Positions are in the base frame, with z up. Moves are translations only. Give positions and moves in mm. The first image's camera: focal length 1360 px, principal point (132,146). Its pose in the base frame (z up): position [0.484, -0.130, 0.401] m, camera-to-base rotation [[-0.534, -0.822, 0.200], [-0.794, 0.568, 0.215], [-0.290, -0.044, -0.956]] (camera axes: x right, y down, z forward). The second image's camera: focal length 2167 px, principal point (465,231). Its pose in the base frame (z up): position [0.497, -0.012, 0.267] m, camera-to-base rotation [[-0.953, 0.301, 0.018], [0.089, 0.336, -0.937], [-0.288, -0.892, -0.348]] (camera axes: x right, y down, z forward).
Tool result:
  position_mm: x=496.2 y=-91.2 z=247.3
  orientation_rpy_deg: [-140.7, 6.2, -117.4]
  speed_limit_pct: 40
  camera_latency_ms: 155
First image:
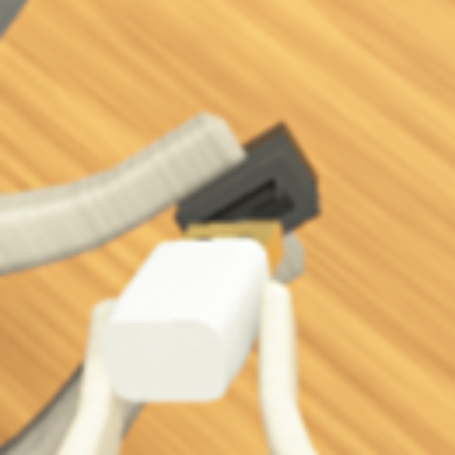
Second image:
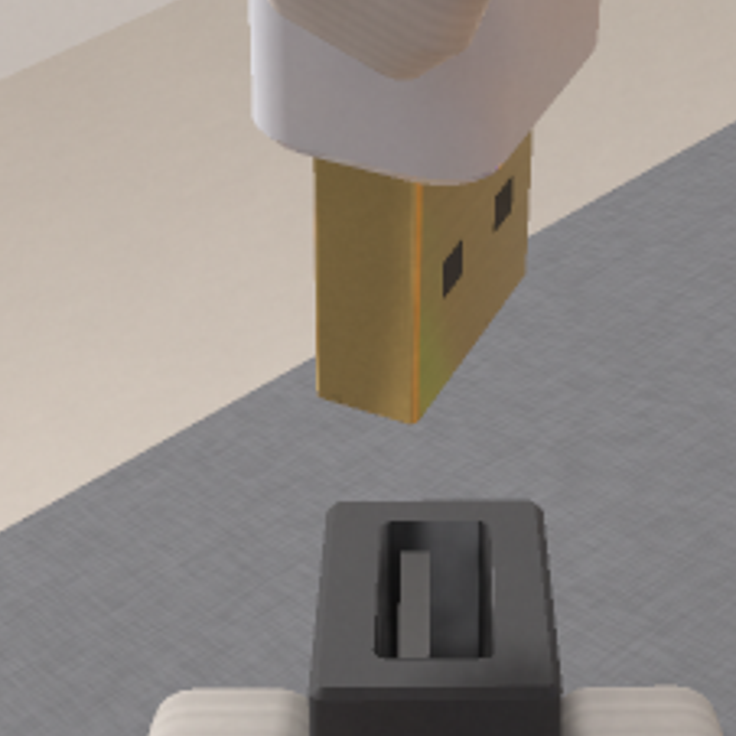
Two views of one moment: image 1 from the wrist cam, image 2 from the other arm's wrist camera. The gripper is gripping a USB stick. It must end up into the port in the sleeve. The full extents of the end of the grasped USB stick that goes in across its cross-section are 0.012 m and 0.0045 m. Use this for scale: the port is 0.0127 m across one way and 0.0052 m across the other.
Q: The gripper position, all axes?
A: x=496.2 y=-91.2 z=247.3
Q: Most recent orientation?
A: [-140.7, 6.2, -117.4]
